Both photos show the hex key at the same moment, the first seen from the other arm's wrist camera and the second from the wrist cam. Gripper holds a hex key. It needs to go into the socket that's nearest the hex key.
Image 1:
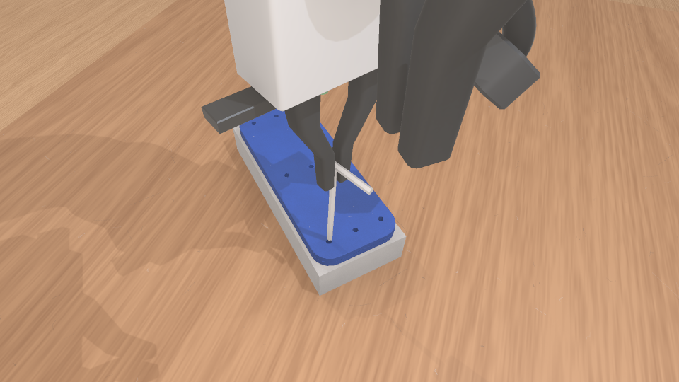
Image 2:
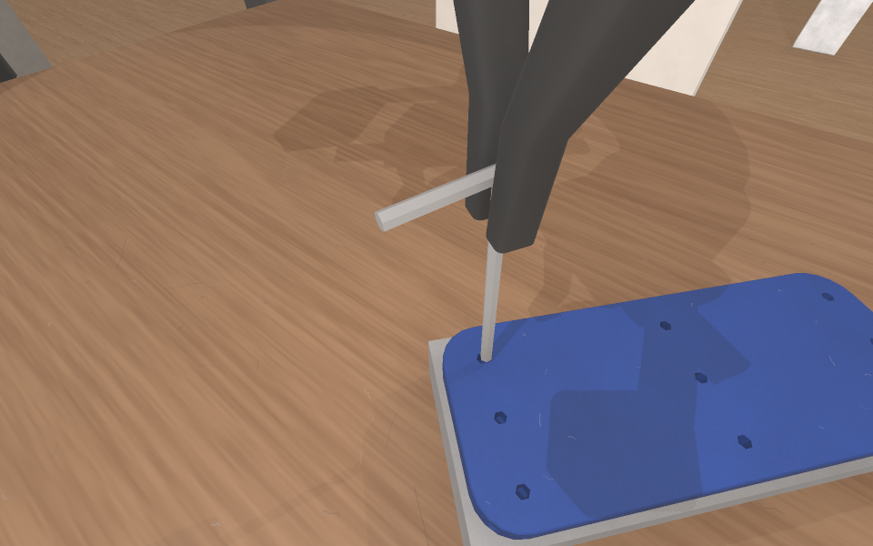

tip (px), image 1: [329, 238]
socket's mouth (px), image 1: [328, 241]
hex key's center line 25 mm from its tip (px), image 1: [330, 217]
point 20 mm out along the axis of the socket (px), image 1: [329, 224]
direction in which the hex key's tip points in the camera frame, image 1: [-0.06, 0.62, 0.78]
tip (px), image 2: [485, 357]
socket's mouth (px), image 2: [482, 358]
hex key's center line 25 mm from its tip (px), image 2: [489, 316]
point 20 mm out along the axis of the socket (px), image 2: [488, 326]
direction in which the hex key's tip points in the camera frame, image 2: [0.05, 0.65, 0.76]
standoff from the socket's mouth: 2 mm
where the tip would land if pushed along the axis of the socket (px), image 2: [485, 360]
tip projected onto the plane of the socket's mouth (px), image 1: [329, 240]

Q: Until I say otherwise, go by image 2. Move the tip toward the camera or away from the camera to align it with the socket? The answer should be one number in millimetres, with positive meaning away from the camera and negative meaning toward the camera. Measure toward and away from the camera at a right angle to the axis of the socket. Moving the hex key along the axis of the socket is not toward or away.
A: +1

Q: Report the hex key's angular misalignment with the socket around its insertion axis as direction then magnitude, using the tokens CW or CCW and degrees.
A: CCW 18.6

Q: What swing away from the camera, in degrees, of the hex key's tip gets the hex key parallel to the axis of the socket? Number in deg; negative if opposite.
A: -1.2

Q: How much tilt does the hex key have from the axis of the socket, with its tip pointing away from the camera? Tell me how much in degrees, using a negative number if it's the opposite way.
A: +1.2

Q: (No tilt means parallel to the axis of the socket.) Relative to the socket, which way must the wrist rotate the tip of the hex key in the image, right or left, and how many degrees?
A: Left, 2.9 degrees

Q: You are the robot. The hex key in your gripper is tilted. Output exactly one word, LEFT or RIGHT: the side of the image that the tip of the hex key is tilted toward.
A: RIGHT

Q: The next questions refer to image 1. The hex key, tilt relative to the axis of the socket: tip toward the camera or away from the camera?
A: away

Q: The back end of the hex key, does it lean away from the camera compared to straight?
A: No
